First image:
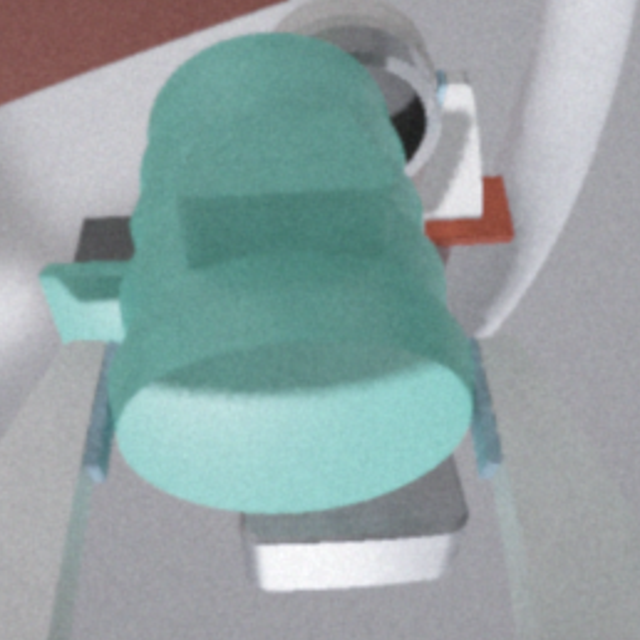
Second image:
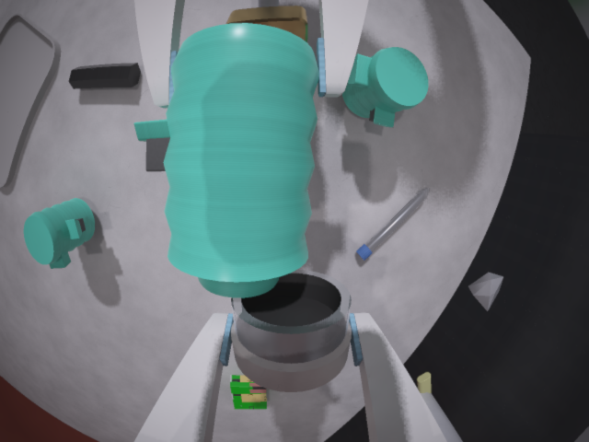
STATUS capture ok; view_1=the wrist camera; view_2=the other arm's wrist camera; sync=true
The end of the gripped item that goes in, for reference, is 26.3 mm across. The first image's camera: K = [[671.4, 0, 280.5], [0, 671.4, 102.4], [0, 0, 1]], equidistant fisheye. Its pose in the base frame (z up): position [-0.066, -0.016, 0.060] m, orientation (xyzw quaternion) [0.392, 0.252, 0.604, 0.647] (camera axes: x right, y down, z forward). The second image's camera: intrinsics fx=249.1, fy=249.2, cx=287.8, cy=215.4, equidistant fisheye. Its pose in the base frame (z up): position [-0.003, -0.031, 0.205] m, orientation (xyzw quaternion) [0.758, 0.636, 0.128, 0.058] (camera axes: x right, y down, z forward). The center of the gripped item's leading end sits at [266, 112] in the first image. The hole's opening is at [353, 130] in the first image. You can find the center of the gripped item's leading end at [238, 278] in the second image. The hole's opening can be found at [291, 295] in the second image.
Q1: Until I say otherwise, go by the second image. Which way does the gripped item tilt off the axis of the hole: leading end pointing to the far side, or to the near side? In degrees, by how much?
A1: Near side, 1°

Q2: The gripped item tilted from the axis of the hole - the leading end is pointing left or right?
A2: Left

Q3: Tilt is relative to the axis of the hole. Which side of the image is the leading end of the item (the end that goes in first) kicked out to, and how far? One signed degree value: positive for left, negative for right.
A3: 3°

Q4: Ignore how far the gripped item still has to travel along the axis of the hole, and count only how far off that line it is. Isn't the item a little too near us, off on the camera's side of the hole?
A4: No

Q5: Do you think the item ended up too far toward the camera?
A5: No

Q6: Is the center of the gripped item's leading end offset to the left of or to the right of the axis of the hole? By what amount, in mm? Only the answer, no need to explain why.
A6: Left, 16.1 mm
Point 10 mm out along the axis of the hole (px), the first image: [358, 161]
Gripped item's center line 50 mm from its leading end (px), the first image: [284, 317]
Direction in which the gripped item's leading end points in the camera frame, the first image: [-0.06, -0.53, 0.85]
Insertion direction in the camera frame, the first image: [-0.01, -0.56, 0.83]
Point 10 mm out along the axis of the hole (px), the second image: [291, 265]
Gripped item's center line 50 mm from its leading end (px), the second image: [241, 116]
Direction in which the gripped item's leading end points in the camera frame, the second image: [-0.05, 0.98, 0.21]
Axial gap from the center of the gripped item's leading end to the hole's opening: 2.2 mm
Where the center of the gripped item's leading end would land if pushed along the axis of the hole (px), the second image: [239, 284]
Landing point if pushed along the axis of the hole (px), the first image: [266, 105]
